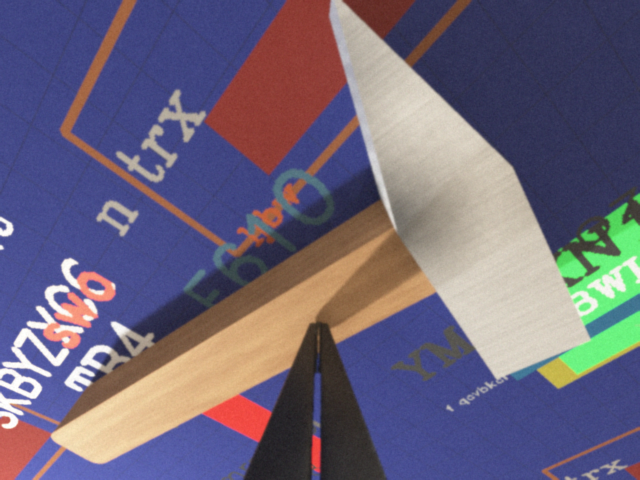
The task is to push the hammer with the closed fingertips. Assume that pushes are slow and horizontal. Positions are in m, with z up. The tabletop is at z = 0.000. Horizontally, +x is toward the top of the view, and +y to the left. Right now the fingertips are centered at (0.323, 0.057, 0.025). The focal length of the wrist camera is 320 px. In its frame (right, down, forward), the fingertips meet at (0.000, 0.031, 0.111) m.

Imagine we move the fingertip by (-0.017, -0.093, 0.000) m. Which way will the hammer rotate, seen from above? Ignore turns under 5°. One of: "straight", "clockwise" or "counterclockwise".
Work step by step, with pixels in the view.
The push goes from (318, 328) to (571, 365).
In the view, it goes mostly right.
The center of mass is at (434, 245). Projected to the push's height, it's at (443, 260).
The push's line passes below the center of mass.
Pushing right, below the center of mass, turns it counterclockwise.
Answer: counterclockwise
